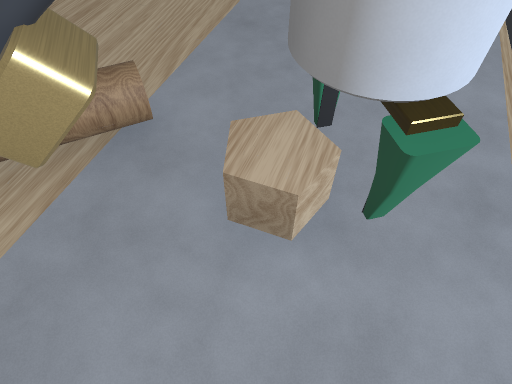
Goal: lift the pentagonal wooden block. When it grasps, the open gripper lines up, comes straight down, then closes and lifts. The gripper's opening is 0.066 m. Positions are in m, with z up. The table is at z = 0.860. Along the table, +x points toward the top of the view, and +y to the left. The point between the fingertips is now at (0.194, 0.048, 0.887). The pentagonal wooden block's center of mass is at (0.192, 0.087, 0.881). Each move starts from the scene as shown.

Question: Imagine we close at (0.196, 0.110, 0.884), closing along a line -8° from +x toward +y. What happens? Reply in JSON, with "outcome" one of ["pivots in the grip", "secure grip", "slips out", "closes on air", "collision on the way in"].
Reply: {"outcome": "secure grip"}

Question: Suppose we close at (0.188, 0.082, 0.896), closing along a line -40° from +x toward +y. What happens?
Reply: It's held firmly, and lifts cleanly.

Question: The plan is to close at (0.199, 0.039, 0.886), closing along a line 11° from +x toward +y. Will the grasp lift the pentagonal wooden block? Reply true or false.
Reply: false
